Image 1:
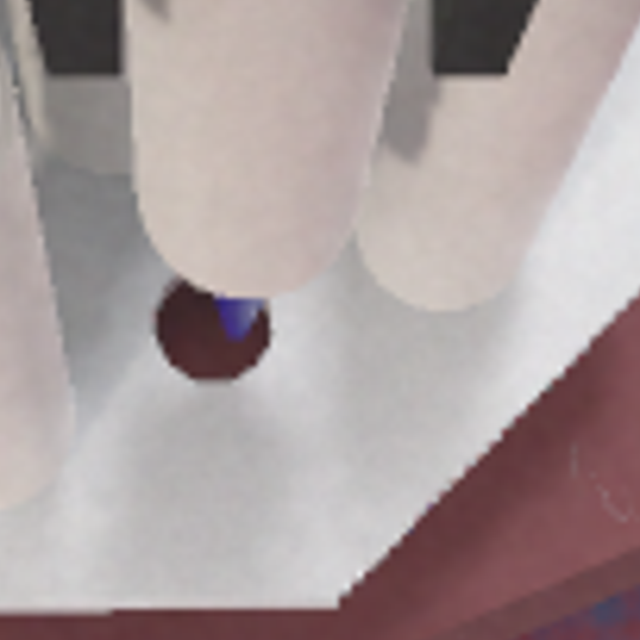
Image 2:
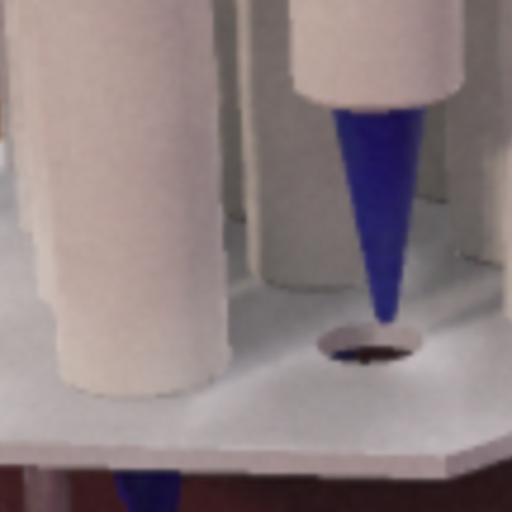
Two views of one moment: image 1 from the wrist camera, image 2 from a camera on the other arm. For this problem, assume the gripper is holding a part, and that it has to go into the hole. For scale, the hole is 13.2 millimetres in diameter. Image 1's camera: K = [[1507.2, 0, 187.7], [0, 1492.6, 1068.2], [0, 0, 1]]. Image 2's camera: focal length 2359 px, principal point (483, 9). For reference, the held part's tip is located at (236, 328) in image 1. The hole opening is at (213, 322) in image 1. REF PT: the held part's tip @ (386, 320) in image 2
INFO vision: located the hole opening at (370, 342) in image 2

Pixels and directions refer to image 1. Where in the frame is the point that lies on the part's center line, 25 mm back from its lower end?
(247, 211)
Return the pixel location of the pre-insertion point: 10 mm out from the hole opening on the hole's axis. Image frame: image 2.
(367, 265)
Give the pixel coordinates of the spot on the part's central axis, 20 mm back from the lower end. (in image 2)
(381, 161)
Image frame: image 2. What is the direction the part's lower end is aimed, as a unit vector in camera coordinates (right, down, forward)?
[0.02, 0.97, 0.24]
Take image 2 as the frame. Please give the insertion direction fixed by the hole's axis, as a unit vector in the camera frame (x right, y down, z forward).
[0.02, 0.97, 0.24]
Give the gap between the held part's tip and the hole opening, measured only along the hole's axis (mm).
4 mm
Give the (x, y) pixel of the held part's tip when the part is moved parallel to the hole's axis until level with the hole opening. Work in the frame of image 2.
(387, 350)
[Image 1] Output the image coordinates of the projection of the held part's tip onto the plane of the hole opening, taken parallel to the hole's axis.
(235, 342)
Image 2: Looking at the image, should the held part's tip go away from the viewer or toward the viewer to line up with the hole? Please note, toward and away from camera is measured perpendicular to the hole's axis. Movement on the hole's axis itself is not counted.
away
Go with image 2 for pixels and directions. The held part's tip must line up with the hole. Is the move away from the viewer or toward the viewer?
away
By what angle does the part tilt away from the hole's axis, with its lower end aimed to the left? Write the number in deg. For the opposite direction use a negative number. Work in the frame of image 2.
0.0
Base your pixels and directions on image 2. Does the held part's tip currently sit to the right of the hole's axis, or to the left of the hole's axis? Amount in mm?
right, 2 mm
